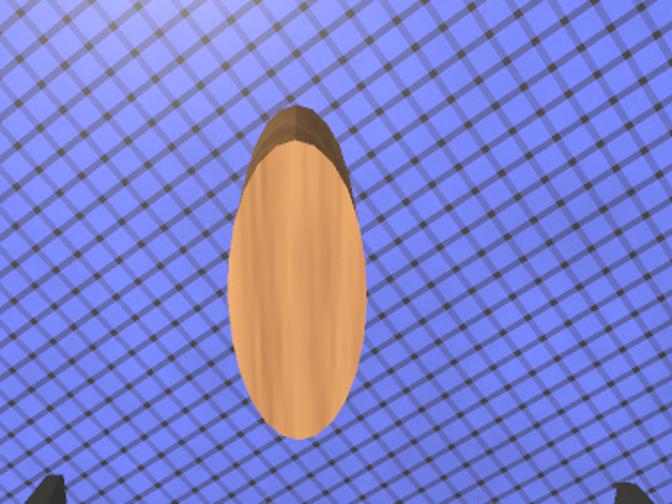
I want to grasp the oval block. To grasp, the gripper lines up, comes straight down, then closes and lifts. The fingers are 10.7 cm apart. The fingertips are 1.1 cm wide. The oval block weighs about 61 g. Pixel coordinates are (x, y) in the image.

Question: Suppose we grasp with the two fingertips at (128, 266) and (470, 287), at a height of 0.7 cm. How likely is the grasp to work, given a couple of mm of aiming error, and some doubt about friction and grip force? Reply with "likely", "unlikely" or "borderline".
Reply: likely
